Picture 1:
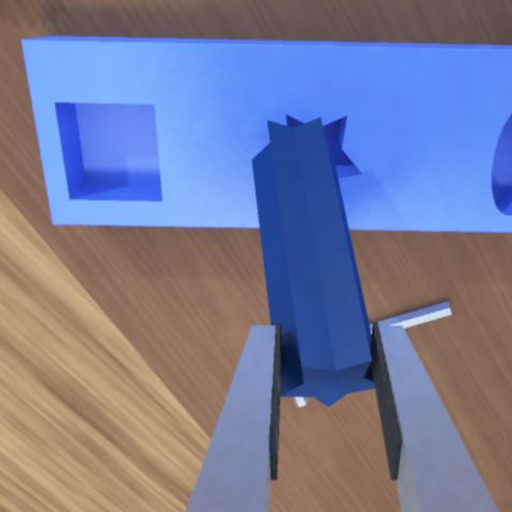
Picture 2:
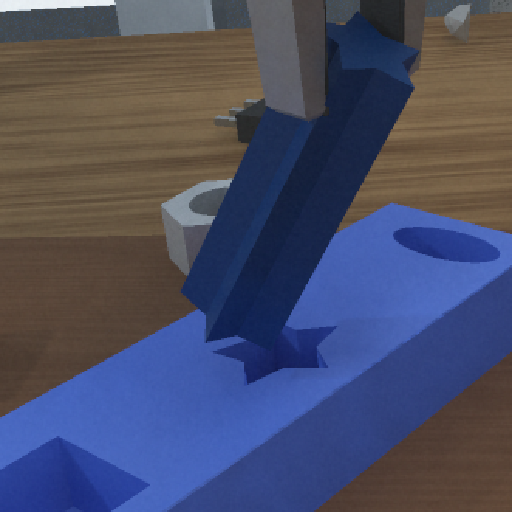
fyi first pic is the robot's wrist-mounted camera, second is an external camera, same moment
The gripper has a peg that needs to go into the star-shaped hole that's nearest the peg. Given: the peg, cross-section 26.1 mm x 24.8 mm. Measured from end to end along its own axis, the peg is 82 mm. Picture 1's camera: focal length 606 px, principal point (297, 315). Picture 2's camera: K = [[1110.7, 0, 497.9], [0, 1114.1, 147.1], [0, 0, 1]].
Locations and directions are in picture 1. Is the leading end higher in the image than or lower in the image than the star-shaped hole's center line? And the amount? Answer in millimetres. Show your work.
Leading end at (292, 146), star-shaped hole at (315, 157)
Gap along the axis ≈ 12.3 mm
Pushed straight in, it lands at (293, 139)
Its miss has a component of 18.4 px toward the top of the picture
Scale that way ≈ 3.06 px/mm
Offset = 18.4 / 3.06 = 6.0 mm
Answer: Higher, 6.0 mm
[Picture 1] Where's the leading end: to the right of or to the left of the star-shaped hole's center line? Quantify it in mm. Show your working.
Leading end at (292, 146), star-shaped hole at (315, 157)
Gap along the axis ≈ 12.3 mm
Pushed straight in, it lands at (293, 139)
Its miss has a component of 22.2 px to the left
Scale that way ≈ 3.01 px/mm
Offset = 22.2 / 3.01 = 7.4 mm
Answer: Left, 7.4 mm
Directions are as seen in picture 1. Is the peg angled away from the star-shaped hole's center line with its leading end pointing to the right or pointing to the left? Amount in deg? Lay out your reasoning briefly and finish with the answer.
Leading end at (292, 146)
50 mm back along its center line: (314, 277)
If it were straight, that would be at (292, 190)
The difference has a component of 23.6 px to the right
At about 3.94 px/mm, that's 23.6 / 3.94 = 6.0 mm
Its back end leans asin(6.0 / 50) = 7° that way, so its leading end points to the left
Answer: Left, 7 degrees
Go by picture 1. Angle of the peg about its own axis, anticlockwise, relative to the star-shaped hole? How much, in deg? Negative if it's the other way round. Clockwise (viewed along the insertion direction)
1
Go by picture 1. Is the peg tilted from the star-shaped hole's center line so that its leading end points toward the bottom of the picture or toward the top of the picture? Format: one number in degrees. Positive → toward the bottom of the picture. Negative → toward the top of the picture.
-31
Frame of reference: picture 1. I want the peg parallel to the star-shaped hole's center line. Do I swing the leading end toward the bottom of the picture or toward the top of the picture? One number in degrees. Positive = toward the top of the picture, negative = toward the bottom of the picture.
-31
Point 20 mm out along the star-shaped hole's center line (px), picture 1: (317, 172)
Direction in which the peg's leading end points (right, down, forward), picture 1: [-0.12, -0.85, 0.52]
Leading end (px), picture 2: (233, 312)
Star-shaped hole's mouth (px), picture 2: (278, 348)
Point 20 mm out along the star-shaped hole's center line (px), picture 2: (269, 277)
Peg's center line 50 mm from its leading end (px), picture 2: (311, 160)
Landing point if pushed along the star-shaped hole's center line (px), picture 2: (240, 355)
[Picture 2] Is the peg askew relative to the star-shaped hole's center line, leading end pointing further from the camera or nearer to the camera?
Further
